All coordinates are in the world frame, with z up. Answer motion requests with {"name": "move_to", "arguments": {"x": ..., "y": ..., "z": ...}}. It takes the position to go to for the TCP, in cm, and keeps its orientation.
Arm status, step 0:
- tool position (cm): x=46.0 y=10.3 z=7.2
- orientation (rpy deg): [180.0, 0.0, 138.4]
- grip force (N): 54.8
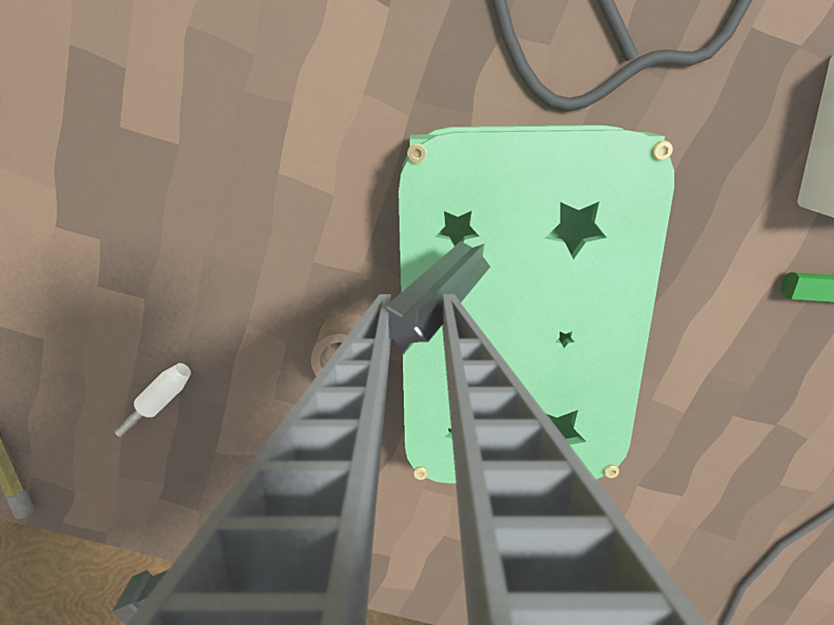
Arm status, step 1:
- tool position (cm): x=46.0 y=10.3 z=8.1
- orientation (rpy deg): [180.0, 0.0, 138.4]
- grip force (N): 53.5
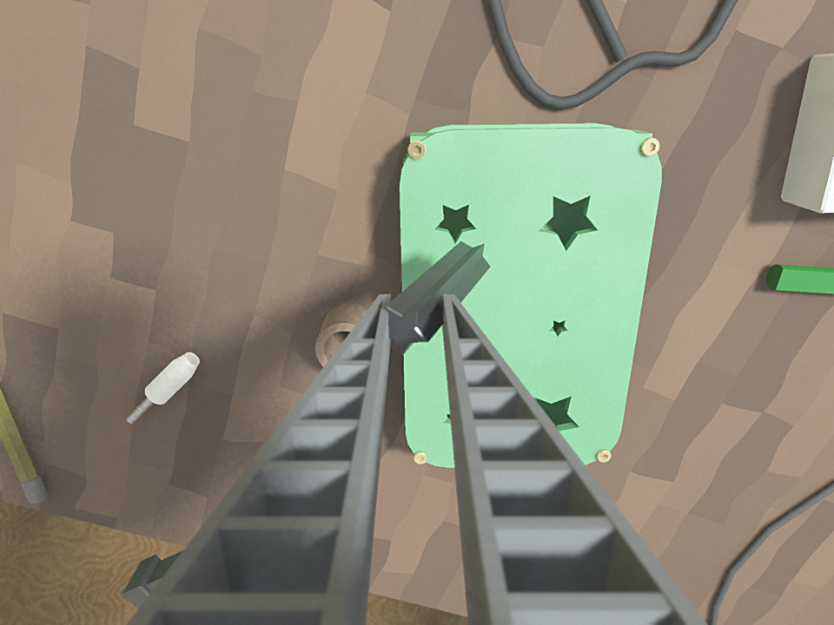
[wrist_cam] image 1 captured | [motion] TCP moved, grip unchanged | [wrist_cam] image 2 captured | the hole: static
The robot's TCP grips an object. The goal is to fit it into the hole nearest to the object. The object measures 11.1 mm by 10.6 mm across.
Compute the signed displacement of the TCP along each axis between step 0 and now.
x=0.0 y=0.0 z=0.9
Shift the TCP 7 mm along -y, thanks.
{"name": "move_to", "arguments": {"x": 46.0, "y": 9.6, "z": 8.1}}
